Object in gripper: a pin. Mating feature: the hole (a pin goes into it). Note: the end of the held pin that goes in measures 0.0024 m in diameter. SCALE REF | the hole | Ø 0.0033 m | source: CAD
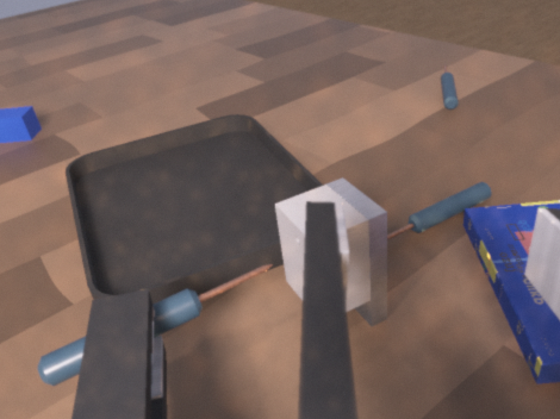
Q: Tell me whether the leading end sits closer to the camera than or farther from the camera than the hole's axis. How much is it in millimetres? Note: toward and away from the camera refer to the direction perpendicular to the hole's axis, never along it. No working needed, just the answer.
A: Closer, 0.3 mm
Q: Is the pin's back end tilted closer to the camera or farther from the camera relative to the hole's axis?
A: Farther
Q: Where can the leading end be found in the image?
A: (272, 264)
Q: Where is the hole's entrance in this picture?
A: (297, 240)
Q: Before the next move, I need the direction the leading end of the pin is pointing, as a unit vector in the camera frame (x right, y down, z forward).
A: [0.87, -0.39, 0.29]
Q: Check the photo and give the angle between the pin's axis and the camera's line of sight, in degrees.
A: 79°
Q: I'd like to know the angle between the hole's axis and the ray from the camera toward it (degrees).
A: 71°
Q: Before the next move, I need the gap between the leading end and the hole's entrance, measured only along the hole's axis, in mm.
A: 12.8 mm
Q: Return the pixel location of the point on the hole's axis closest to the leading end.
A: (267, 252)
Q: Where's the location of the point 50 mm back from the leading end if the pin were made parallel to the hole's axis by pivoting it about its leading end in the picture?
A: (140, 320)
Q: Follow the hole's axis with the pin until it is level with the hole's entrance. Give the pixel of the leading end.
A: (302, 251)
